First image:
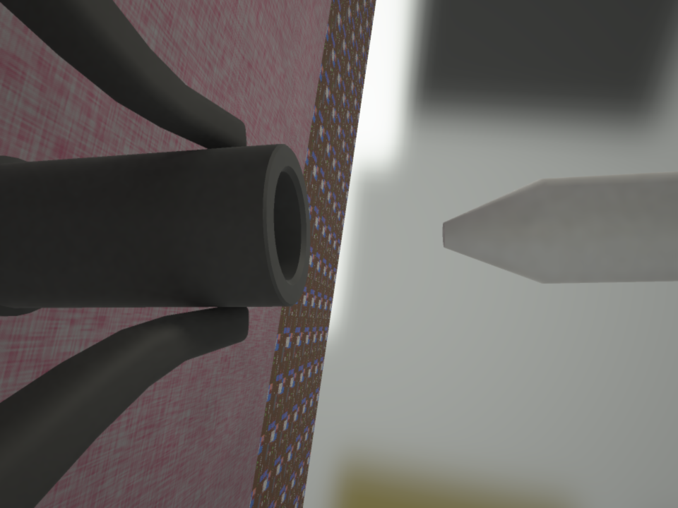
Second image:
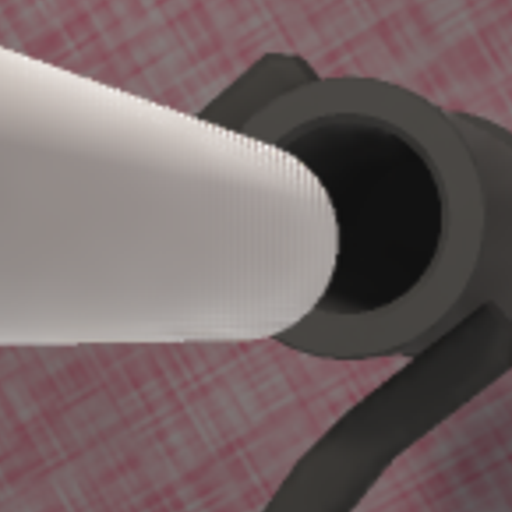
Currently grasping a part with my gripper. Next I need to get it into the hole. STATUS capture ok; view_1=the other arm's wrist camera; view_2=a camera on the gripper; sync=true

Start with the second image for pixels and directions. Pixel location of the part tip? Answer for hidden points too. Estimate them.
(280, 247)
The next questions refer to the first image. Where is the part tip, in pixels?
(443, 235)
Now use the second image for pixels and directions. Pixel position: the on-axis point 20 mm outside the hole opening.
(297, 208)
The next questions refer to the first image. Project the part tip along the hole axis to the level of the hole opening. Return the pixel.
(288, 240)
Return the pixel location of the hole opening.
(292, 226)
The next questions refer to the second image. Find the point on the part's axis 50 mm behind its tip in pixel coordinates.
(99, 217)
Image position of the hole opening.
(344, 217)
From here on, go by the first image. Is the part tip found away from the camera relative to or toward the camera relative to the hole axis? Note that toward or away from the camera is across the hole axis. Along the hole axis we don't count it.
Toward
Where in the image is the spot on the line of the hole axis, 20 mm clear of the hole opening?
(410, 221)
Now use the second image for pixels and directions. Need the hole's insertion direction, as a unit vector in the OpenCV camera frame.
[0.31, 0.03, 0.95]
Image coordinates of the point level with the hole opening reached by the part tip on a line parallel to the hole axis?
(340, 254)
